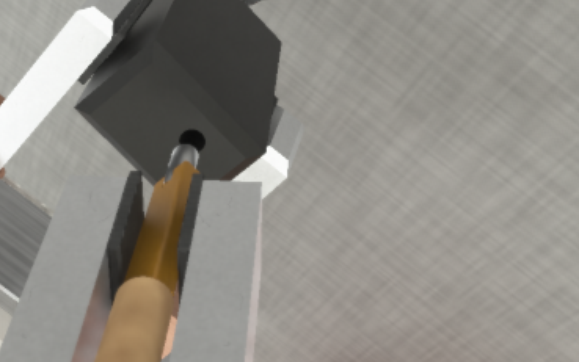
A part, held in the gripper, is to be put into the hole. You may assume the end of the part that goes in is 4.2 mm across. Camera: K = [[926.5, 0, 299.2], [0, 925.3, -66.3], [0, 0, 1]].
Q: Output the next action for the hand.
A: Shift the part 3.8 mm away from the camera. Then guide it straight in.
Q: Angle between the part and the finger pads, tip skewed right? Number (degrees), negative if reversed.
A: 0.0
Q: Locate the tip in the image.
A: (185, 153)
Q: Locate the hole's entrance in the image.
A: (192, 141)
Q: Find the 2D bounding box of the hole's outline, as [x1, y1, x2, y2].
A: [179, 129, 205, 153]
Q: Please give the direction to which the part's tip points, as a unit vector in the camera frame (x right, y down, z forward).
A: [0.02, -0.28, 0.96]
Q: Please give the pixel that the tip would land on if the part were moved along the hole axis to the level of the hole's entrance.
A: (195, 121)
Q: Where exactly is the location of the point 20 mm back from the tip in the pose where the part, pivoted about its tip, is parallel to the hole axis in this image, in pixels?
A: (164, 224)
